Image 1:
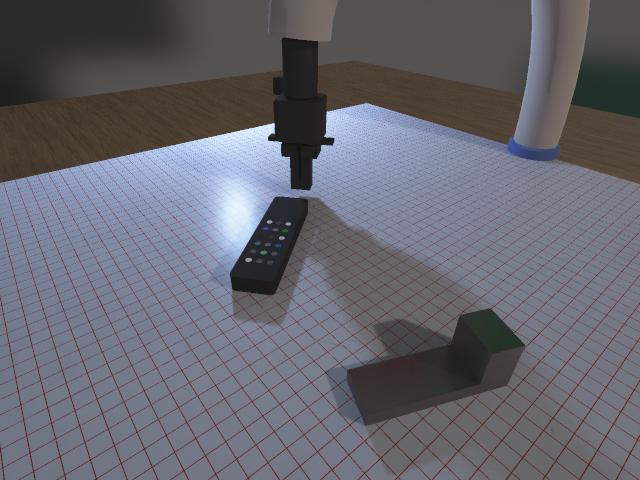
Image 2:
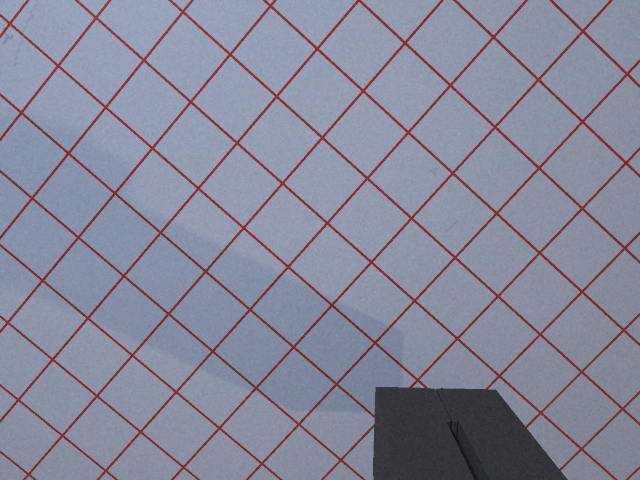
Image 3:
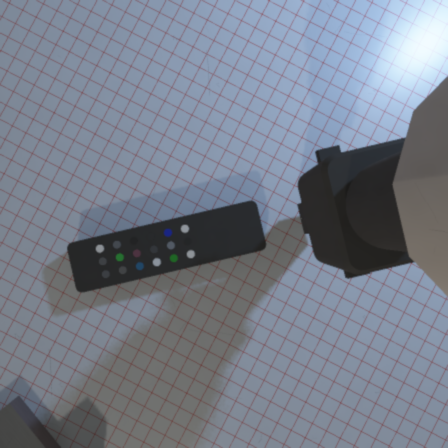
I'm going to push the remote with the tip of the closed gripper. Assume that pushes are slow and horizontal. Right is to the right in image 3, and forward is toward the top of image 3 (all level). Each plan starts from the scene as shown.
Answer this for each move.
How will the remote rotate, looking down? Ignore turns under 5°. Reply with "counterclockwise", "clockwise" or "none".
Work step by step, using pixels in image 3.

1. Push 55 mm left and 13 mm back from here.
Center of mass: (168, 245)
Path: (311, 216) to (253, 230)
Looking along the push, its line passes 4 mm left of the center of mass.
That leaves almost no lever to turn it.
Answer: none

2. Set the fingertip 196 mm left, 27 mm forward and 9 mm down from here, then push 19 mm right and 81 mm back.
Center of mass: (168, 245)
Path: (107, 188) to (126, 271)
Looking along the push, its line passes 47 mm right of the center of mass.
Pushing on the right turns it counterclockwise.
Answer: counterclockwise

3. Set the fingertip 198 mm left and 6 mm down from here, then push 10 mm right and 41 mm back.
Center of mass: (168, 245)
Path: (103, 216) to (112, 259)
Looking along the push, its line passes 55 mm right of the center of mass.
Pushing on the right turns it counterclockwise.
Answer: counterclockwise

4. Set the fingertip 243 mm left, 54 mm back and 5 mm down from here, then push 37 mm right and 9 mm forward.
Center of mass: (168, 245)
Path: (54, 273) to (93, 264)
Looking along the push, its line passes 1 mm right of the center of mass.
That leaves almost no lever to turn it.
Answer: none

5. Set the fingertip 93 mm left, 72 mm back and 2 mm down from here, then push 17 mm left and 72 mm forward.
Center of mass: (168, 245)
Path: (212, 292) to (194, 215)
Looking along the push, its line passes 31 mm right of the center of mass.
Pushing on the right turns it counterclockwise.
Answer: counterclockwise
